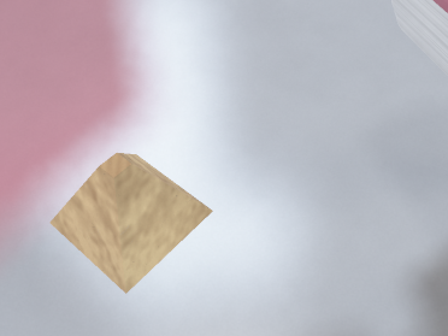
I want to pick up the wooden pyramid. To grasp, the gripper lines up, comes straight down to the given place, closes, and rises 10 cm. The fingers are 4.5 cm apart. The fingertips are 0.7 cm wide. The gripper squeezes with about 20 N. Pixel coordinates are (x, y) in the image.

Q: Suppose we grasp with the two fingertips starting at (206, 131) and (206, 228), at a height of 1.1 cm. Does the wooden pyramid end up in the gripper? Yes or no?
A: No
